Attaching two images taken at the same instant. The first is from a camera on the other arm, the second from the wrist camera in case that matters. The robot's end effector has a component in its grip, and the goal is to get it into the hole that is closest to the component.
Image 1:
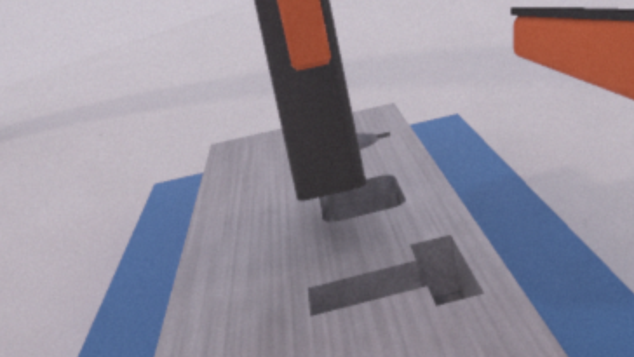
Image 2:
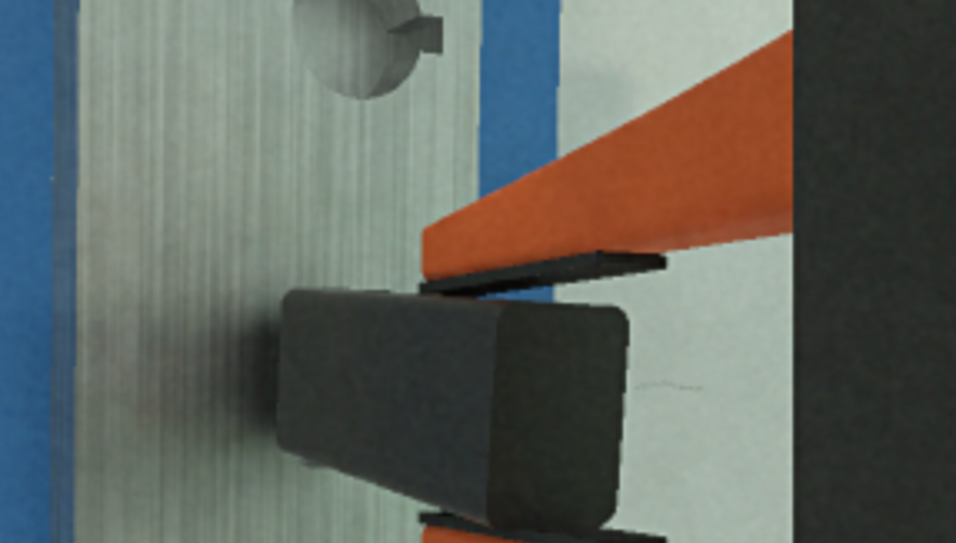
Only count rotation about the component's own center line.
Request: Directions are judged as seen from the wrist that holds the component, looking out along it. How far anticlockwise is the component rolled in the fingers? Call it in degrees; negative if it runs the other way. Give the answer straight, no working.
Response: 0.0
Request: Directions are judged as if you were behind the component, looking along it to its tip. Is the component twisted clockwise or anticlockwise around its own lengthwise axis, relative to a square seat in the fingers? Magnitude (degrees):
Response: 0.0°
